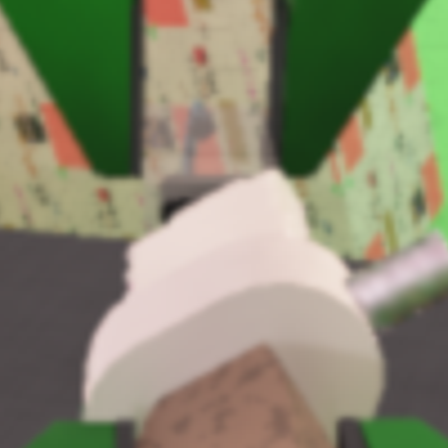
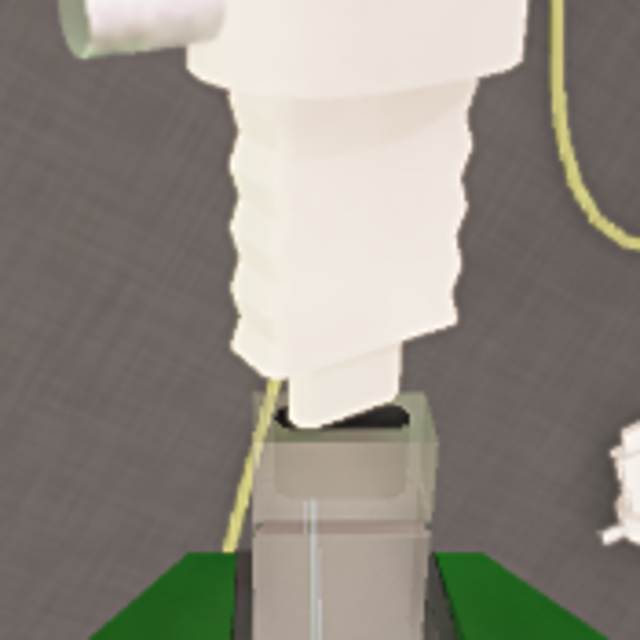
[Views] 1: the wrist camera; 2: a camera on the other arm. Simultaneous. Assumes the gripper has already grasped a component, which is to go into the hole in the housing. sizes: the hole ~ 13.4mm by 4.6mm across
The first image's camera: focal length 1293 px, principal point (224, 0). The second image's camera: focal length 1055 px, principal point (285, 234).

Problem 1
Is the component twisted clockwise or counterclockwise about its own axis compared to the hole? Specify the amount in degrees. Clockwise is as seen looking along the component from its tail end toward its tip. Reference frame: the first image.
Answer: 31° counterclockwise
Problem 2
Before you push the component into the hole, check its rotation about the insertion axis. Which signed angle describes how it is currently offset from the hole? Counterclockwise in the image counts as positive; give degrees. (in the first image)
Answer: +31°
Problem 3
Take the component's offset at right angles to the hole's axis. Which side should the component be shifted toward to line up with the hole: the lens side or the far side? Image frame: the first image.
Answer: the far side
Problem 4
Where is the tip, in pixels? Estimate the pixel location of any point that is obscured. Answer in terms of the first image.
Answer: (213, 207)
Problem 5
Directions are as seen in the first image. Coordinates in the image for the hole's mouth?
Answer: (211, 214)
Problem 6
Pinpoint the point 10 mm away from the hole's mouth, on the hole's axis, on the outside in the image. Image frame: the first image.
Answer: (214, 249)
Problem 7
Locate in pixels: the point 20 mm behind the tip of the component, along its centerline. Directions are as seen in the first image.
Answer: (220, 280)
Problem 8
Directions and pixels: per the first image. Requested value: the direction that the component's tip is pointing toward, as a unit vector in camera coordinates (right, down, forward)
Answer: [-0.05, -0.26, 0.97]
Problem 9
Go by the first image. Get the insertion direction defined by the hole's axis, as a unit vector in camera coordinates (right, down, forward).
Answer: [-0.05, -0.26, 0.97]
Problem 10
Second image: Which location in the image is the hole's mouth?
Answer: (342, 416)
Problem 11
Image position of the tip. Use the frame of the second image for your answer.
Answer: (344, 405)
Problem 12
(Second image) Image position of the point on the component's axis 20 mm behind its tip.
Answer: (351, 213)
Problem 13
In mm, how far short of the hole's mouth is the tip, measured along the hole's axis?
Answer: 2.8 mm
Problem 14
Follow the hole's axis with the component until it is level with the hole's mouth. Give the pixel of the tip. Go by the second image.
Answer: (343, 430)
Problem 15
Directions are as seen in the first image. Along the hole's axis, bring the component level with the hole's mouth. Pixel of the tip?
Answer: (212, 198)
